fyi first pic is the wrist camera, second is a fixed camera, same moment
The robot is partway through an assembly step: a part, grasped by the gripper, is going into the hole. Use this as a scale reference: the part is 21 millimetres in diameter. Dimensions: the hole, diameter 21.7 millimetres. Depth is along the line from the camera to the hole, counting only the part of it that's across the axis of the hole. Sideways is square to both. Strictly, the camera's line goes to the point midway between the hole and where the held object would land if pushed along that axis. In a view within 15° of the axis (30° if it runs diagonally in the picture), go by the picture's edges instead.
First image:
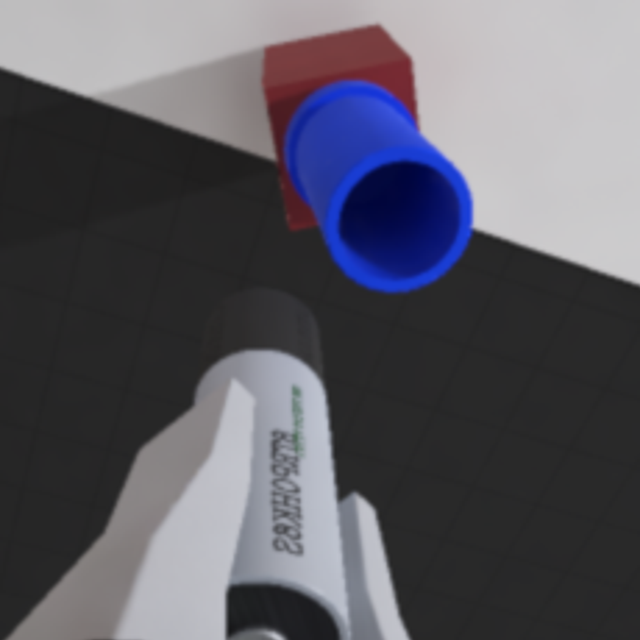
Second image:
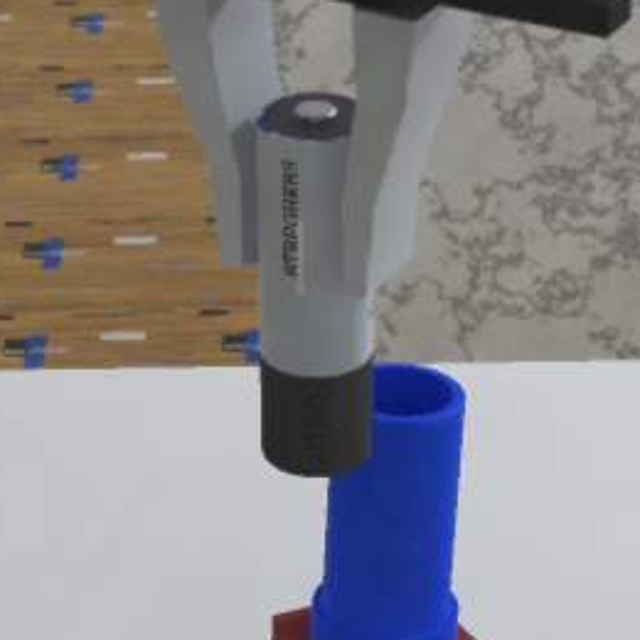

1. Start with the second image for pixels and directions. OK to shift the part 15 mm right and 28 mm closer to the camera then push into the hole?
Not yet. That move goes the wrong way. Swing the part's tail end 3° right and 5° farther from the camera, pivoting on its leading end. Shift the part 15 mm right and 28 mm farther from the camera. Then slide it straight in.
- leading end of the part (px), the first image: (261, 338)
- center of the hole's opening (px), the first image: (399, 222)
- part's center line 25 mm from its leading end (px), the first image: (260, 416)
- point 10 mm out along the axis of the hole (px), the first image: (412, 241)
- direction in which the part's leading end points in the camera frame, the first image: [-0.01, -0.51, 0.86]
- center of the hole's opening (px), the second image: (399, 391)
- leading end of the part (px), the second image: (316, 449)
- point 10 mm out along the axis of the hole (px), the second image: (402, 346)
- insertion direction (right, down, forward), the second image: [-0.04, 0.89, 0.46]
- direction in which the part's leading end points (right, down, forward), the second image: [0.01, 0.85, 0.53]
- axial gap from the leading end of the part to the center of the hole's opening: 1 mm
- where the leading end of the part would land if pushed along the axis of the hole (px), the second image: (316, 453)
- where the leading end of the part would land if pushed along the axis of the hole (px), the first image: (261, 336)
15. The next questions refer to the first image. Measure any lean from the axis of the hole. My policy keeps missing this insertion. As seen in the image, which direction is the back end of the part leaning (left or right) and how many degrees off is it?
Left, 5 degrees
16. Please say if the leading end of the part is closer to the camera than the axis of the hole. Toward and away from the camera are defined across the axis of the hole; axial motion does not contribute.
no
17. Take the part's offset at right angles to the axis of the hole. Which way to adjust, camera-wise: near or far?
Near.
